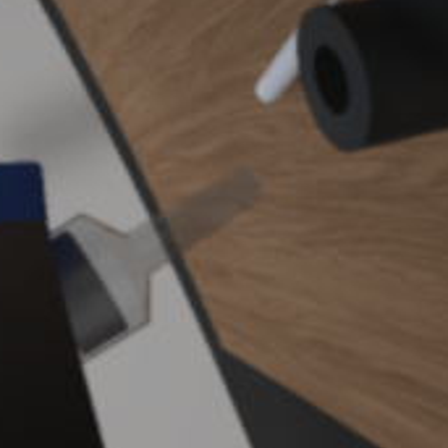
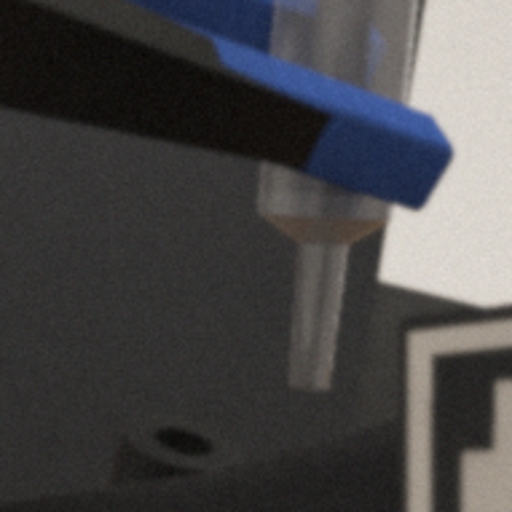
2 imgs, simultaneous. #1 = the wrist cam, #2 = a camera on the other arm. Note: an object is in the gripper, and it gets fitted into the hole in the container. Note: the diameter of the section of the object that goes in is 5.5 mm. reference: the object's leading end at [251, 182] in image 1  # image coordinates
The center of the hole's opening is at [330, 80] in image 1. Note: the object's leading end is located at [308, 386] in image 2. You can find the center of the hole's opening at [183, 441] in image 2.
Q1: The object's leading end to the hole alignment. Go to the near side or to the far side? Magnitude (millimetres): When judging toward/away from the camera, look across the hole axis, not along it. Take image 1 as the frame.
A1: 25.9 mm to the near side
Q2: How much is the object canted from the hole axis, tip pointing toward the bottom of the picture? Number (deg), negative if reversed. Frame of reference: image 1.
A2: -16
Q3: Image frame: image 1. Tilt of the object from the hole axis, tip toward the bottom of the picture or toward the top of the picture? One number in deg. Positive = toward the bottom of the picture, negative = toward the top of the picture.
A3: -16
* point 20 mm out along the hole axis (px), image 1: [103, 134]
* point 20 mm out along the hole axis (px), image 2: [238, 248]
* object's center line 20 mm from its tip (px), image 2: [325, 208]
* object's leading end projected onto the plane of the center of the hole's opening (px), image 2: [306, 392]
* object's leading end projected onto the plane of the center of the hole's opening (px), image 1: [257, 181]
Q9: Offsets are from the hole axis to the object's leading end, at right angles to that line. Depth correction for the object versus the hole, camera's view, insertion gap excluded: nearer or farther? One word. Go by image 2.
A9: nearer
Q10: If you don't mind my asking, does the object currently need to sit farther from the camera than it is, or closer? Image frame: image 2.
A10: closer
